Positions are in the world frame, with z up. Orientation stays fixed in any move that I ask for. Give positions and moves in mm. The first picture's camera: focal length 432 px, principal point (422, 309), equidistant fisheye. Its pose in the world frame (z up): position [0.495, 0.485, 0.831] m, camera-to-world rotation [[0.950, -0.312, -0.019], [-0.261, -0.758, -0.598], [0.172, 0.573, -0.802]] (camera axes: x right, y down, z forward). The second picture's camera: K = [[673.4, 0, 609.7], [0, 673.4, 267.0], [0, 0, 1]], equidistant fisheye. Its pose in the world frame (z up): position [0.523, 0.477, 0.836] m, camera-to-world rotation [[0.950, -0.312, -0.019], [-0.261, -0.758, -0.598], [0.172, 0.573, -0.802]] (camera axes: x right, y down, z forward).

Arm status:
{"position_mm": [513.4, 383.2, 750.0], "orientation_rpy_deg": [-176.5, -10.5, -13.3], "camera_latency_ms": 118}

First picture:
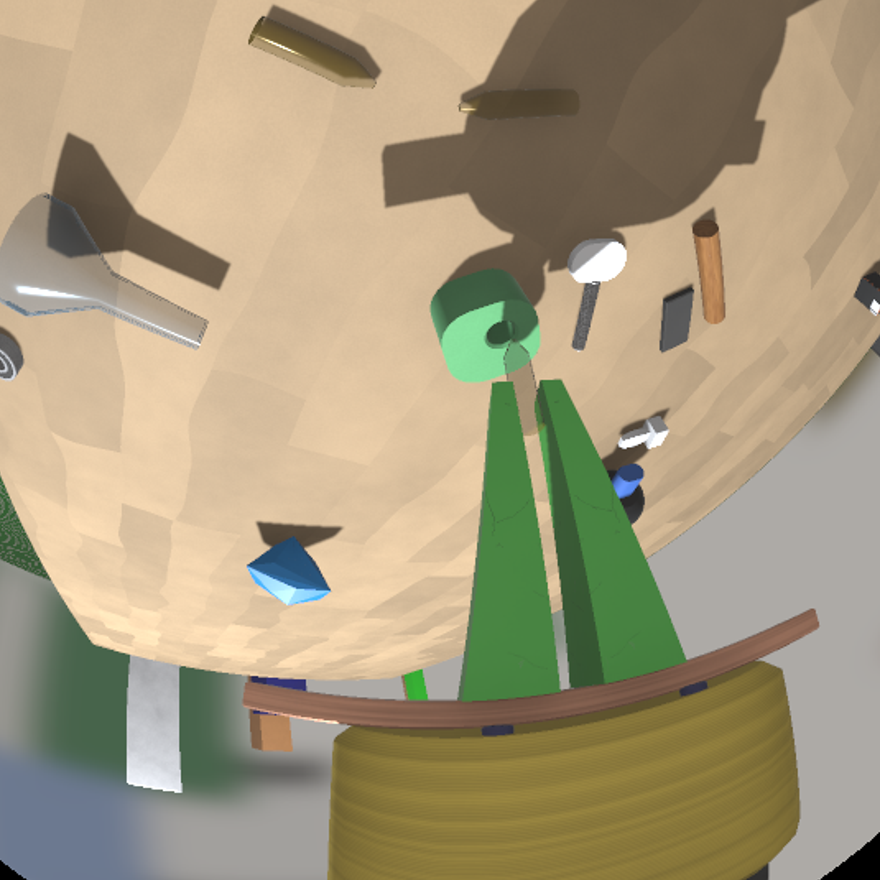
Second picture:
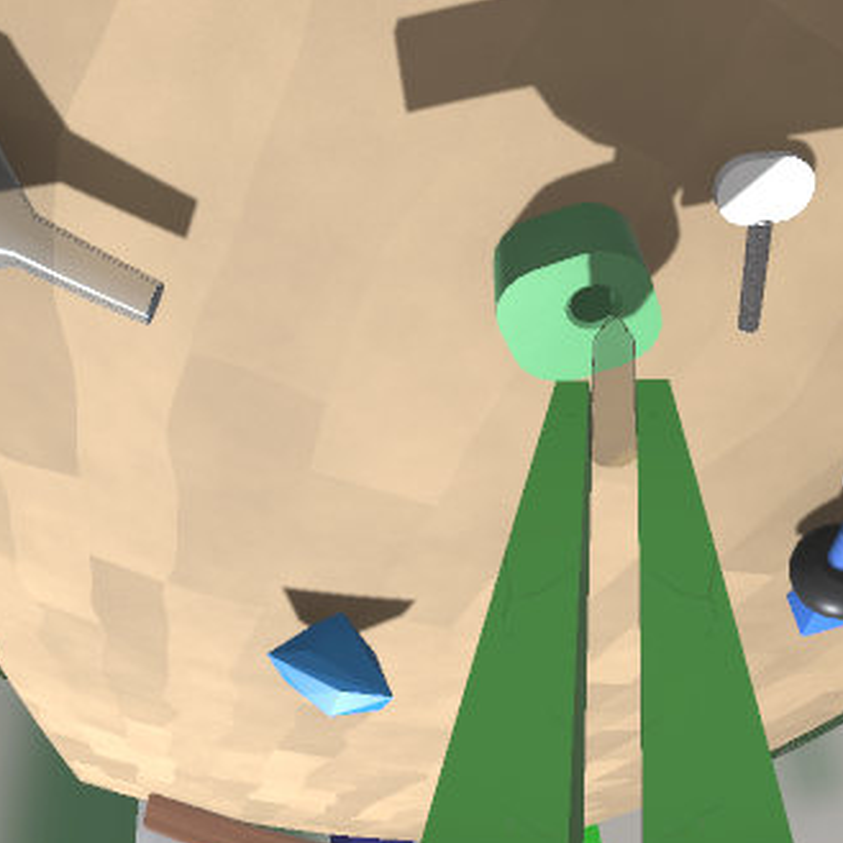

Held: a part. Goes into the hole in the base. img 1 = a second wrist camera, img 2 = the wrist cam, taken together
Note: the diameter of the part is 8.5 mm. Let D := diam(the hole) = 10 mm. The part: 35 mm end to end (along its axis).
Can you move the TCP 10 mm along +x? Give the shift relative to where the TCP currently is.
[10.0, 0.0, 0.0]
